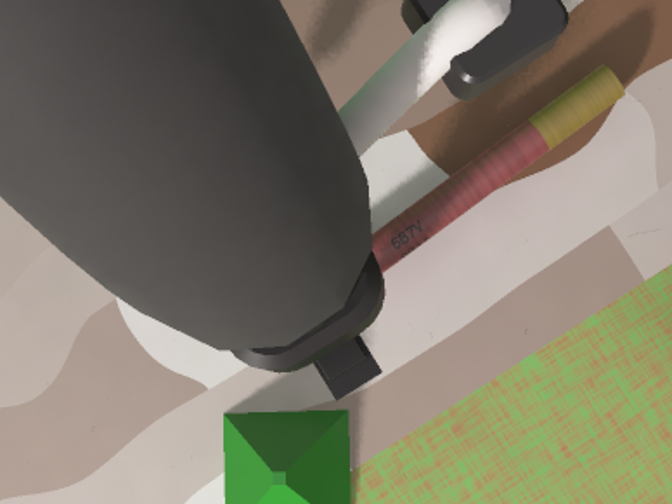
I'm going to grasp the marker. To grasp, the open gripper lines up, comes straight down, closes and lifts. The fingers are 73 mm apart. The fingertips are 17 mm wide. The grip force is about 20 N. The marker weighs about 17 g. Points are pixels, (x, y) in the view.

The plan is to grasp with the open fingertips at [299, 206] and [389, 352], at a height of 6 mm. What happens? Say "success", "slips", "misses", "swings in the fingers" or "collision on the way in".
success
